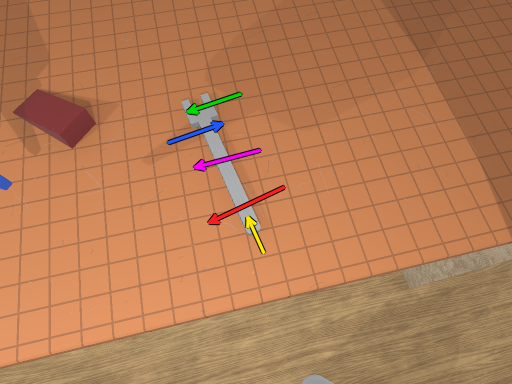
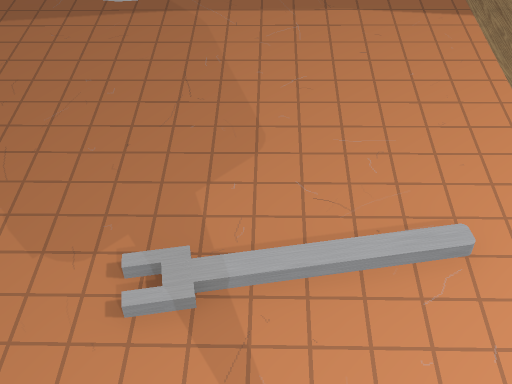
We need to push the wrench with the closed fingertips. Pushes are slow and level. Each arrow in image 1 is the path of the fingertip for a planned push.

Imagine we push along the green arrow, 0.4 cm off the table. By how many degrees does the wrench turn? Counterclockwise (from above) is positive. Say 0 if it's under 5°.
17
